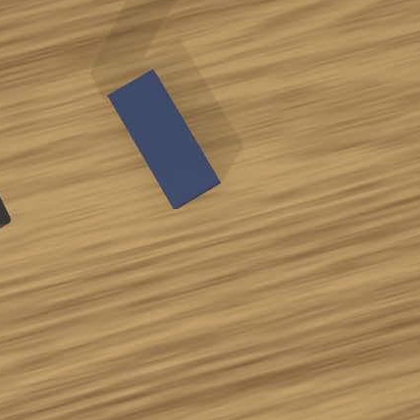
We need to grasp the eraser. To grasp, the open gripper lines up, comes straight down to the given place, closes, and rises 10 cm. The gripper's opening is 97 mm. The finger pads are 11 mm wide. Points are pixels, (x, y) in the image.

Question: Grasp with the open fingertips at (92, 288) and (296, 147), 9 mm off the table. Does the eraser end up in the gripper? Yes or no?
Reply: No
